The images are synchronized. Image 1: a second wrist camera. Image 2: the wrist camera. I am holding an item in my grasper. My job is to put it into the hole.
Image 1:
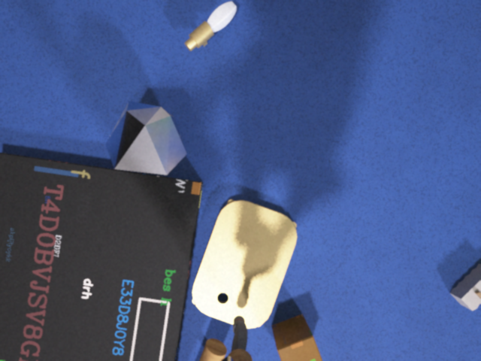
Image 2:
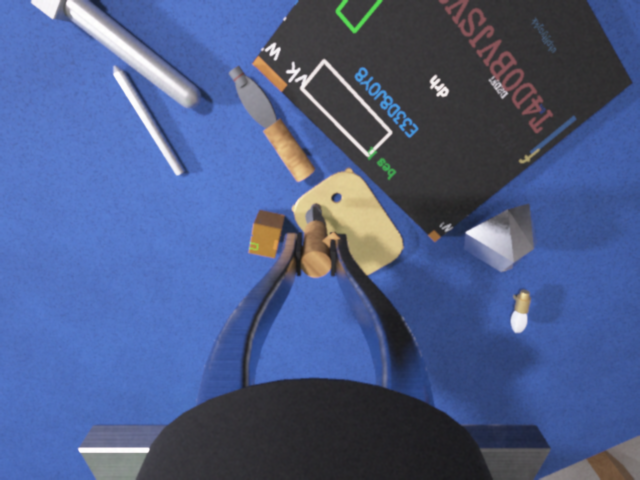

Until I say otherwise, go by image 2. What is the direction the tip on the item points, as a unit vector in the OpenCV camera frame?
[0.00, -0.47, 0.89]
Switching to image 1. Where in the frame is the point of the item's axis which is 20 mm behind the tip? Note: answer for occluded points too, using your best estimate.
[239, 341]
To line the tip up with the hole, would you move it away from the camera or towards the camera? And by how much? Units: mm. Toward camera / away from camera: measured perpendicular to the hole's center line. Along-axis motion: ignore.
9.3 mm towards
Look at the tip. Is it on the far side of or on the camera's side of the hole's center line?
far side
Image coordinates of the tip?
[239, 321]
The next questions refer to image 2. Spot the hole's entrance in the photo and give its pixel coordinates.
[336, 198]
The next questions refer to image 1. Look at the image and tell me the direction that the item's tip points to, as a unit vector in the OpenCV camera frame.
[0.00, 0.00, 1.00]
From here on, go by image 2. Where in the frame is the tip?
[316, 208]
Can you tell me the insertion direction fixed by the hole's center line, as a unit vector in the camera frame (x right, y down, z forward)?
[0.00, -0.47, 0.89]
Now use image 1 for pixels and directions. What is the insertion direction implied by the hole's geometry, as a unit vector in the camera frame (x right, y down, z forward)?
[0.00, 0.00, 1.00]
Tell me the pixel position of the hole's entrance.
[222, 298]
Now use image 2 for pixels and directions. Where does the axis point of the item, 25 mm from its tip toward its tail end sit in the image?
[316, 223]
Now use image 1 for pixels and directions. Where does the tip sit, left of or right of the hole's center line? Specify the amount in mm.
11.8 mm right
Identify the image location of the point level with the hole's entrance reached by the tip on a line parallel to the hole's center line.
[239, 312]
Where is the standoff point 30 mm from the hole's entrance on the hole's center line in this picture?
[219, 323]
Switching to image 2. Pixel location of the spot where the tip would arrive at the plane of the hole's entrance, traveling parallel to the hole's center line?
[316, 202]
